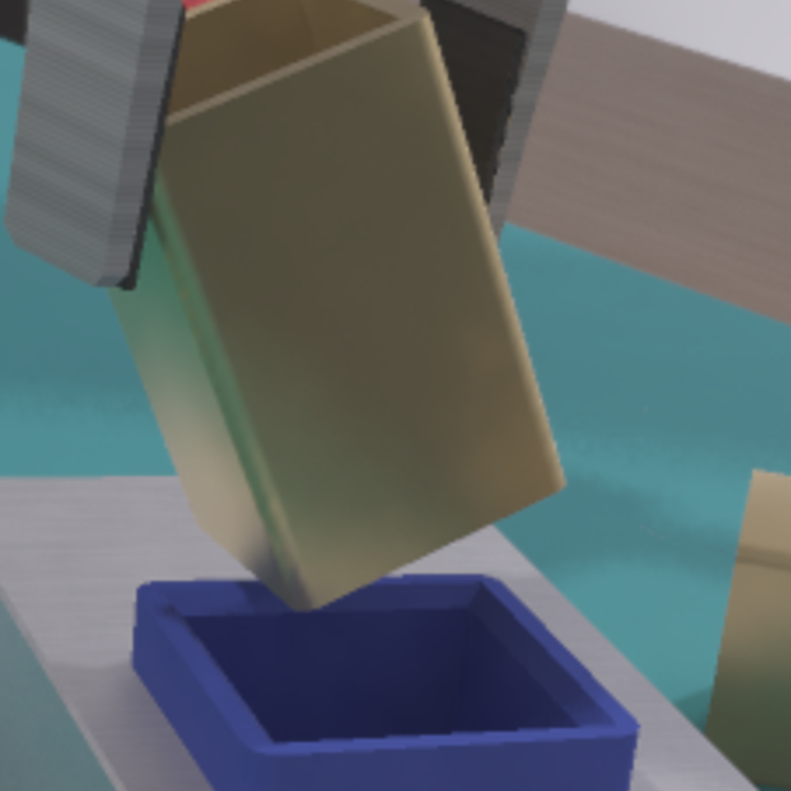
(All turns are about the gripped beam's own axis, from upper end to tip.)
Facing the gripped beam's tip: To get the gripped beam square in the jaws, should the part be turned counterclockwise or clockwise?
clockwise
